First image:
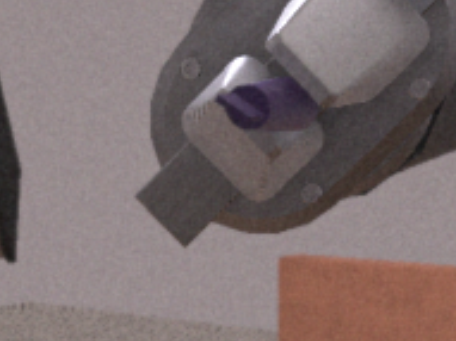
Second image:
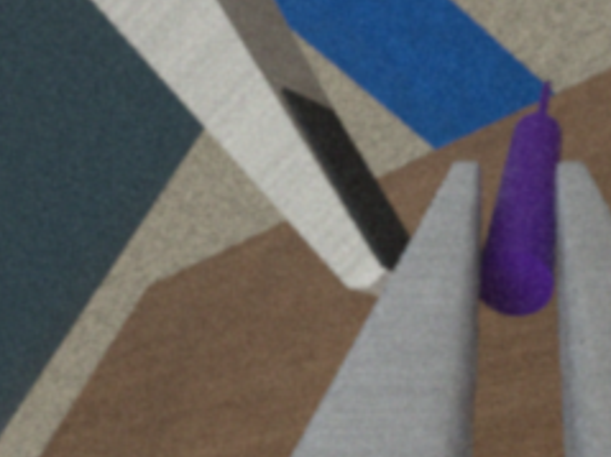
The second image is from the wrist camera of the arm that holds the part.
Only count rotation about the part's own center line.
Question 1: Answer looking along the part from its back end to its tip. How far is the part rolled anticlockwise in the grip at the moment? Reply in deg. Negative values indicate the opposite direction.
-11
